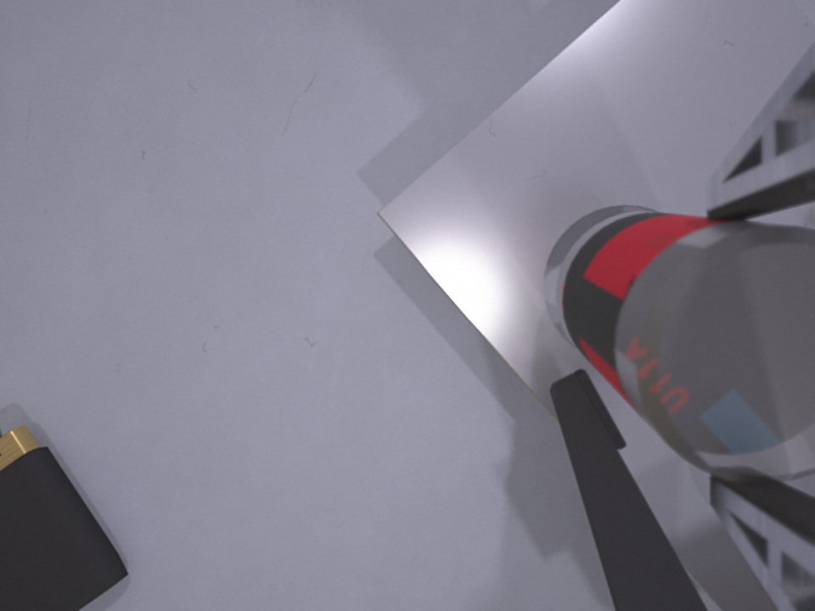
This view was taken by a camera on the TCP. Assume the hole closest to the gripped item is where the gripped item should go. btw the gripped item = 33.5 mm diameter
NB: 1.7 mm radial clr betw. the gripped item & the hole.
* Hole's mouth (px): (624, 285)
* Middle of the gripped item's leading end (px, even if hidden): (634, 291)
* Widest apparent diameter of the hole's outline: 164 px
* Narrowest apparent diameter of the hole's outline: 159 px
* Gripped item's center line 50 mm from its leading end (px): (743, 345)
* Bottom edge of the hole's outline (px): (624, 365)
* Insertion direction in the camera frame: [0.08, 0.00, 1.00]

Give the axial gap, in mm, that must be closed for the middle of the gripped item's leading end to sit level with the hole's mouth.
Hard to tell from nearly end-on: roughly 8 to 26 mm. A side view would settle it.
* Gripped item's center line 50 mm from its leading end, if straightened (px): (726, 285)
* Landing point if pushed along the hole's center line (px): (618, 293)

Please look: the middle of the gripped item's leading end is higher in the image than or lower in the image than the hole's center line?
Lower

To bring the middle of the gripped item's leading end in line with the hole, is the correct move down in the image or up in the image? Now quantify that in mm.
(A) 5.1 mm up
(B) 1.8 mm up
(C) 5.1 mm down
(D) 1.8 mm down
B

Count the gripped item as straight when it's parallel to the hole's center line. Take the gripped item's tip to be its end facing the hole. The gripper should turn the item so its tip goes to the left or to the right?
So the tip goes to the right.

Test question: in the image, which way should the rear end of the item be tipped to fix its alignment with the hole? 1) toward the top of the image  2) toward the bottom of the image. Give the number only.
1
